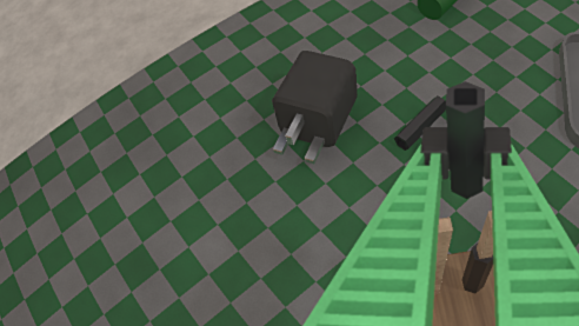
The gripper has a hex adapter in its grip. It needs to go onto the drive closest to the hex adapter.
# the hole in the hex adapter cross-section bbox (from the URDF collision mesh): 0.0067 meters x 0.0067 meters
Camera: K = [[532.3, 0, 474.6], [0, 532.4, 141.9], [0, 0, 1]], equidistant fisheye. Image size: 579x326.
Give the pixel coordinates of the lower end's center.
(467, 184)
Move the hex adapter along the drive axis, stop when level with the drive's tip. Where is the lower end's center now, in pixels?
(456, 230)
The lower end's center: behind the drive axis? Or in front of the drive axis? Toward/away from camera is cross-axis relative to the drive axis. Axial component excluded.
In front
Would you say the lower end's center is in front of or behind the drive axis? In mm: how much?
In front, 2.2 mm
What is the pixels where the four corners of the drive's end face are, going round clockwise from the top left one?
(436, 218), (449, 217), (451, 228), (439, 230)
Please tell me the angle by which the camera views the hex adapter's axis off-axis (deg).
34.9°
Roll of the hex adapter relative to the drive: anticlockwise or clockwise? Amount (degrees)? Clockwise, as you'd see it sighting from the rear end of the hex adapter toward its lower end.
Clockwise, 13.6°
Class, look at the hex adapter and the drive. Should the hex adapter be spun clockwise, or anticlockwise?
anticlockwise
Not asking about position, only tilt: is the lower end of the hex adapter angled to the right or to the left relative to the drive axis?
Right
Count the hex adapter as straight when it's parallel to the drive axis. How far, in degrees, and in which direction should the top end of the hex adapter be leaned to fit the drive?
8.0° to the right
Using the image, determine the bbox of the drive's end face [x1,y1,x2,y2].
[436, 217, 451, 230]
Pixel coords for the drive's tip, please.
(444, 223)
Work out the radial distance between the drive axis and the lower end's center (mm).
6.0 mm
